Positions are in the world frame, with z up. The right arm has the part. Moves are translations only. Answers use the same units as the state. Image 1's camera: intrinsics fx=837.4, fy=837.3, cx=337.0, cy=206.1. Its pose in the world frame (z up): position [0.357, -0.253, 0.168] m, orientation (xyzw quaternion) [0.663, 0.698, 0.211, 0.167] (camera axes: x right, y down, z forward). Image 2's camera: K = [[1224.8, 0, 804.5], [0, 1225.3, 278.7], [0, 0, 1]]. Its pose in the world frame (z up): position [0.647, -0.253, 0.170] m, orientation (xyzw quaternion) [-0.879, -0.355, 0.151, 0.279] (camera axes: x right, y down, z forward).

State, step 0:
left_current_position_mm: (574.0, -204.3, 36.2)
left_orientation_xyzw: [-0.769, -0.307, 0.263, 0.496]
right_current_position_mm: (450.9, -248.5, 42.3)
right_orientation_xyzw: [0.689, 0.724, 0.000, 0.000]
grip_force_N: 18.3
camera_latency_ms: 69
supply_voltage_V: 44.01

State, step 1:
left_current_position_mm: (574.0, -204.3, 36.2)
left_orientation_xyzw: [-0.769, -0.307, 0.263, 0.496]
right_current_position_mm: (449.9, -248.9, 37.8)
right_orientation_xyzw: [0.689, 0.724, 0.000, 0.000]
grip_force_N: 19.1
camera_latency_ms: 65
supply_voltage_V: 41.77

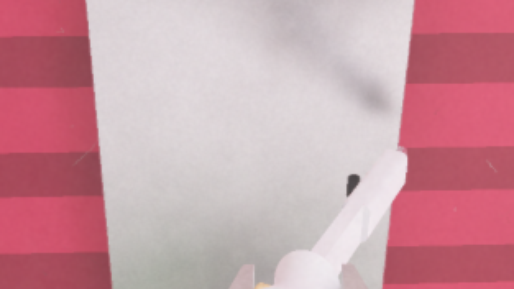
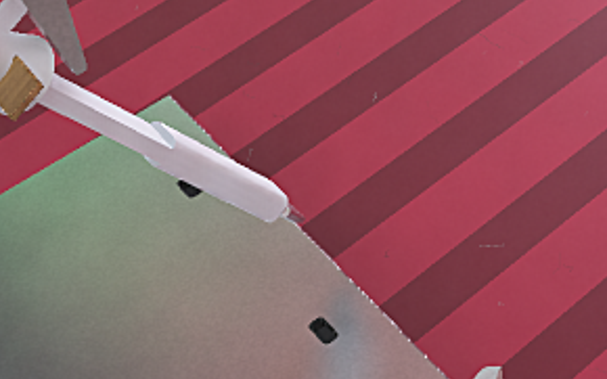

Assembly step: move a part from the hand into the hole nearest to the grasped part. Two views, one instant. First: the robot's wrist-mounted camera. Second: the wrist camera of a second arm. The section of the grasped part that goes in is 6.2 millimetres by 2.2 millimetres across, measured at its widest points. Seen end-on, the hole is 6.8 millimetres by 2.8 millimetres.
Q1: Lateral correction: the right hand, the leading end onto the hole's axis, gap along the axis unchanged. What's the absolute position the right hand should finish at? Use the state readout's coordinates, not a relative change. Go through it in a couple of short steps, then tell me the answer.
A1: Now at (449.9, -248.9, 37.8)
Move by (17.0, -10.4, 0.0)
x: 449.9 + 17.0 = 466.9
y: -248.9 - 10.4 = -259.3
z: 37.8 + 0.0 = 37.8
Final answer: (466.9, -259.3, 37.8)
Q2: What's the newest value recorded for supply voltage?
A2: 41.77 V
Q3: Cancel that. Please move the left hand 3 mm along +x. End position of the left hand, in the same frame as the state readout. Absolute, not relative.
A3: (577.0, -204.3, 36.2)
